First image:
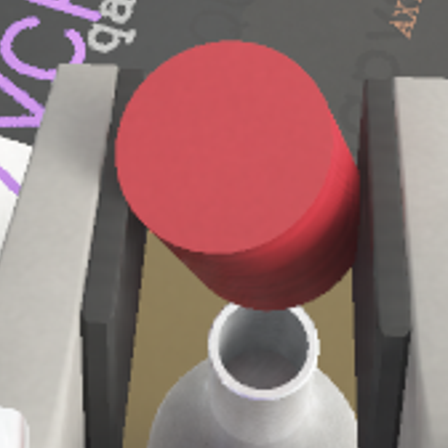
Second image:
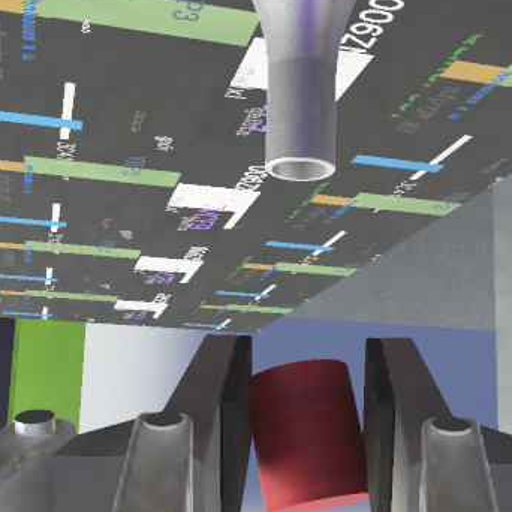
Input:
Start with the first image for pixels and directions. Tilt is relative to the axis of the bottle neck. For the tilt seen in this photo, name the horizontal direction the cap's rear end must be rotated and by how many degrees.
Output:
Right, 11.5°
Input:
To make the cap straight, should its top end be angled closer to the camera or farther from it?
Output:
It should be angled farther from the camera.
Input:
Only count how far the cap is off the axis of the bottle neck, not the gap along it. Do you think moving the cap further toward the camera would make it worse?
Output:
No
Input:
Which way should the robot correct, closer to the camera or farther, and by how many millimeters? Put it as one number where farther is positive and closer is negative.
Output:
-0.8 mm
